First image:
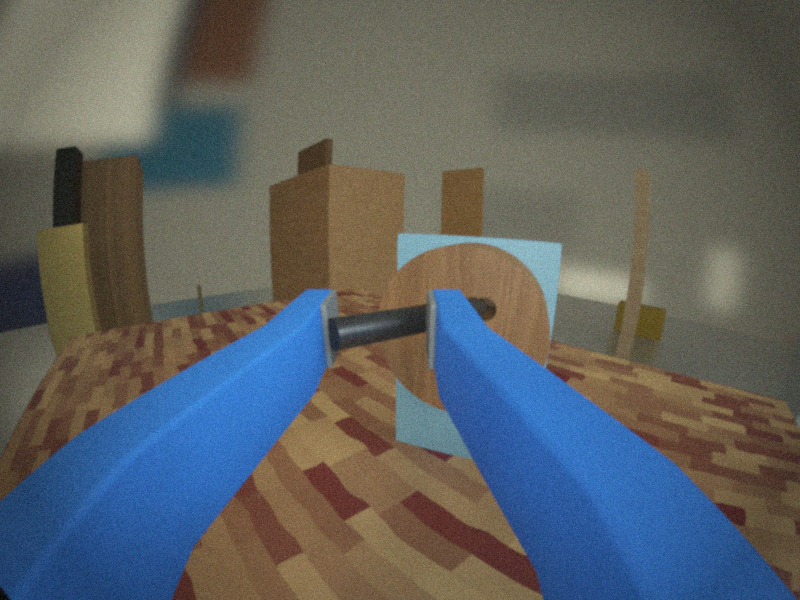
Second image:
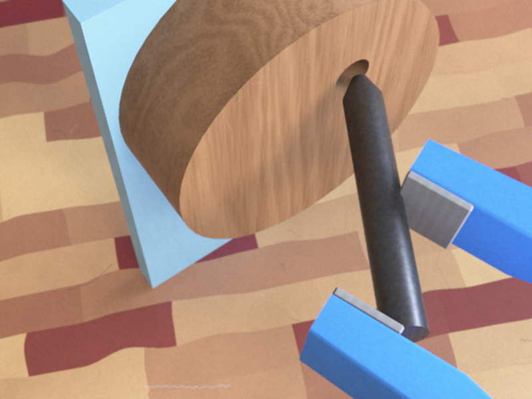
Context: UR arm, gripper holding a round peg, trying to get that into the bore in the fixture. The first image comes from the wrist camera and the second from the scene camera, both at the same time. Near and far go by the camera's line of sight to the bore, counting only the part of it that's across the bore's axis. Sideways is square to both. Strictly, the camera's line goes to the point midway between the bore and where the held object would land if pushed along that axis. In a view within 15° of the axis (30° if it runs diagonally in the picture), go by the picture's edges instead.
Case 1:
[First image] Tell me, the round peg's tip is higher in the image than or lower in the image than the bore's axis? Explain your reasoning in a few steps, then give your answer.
Tip at (483, 307), bore at (484, 309)
Gap along the axis ≈ 2.5 mm
Pushed straight in, it lands at (484, 305)
Its miss has a component of 3.8 px up in the image
Scale that way ≈ 2.47 px/mm
Offset = 3.8 / 2.47 = 1.5 mm
Final answer: Higher
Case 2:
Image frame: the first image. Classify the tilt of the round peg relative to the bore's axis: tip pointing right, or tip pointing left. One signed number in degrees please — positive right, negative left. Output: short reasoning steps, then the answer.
Tip at (483, 307)
50 mm back along its center line: (369, 328)
If it were straight, that would be at (448, 356)
The difference has a component of 90.0 px left
At about 3.59 px/mm, that's 90.0 / 3.59 = 25.1 mm
Its tail end leans asin(25.1 / 50) = 30° that way, so its tip points right
Final answer: +30
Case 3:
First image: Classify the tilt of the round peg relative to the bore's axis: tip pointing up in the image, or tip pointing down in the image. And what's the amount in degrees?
Down, 2°
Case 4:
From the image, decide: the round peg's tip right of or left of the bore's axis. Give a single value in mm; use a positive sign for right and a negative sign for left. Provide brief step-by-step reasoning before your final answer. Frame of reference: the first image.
Tip at (483, 307), bore at (484, 309)
Gap along the axis ≈ 2.5 mm
Pushed straight in, it lands at (484, 305)
Its miss has a component of 0.5 px left
Scale that way ≈ 2.5 px/mm
Offset = 0.5 / 2.5 = 0.2 mm
Final answer: -0.2
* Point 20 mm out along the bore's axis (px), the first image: (475, 323)
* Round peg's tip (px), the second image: (359, 79)
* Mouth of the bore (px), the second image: (352, 75)
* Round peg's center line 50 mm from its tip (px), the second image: (395, 281)
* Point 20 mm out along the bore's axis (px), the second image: (409, 136)
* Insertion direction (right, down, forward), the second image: [-0.58, -0.71, 0.41]
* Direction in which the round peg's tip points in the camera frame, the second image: [-0.09, -0.85, 0.51]
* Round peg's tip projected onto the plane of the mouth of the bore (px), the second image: (352, 71)
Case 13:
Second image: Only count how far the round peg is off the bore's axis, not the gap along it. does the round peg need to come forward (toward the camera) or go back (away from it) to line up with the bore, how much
back, 1.5 mm
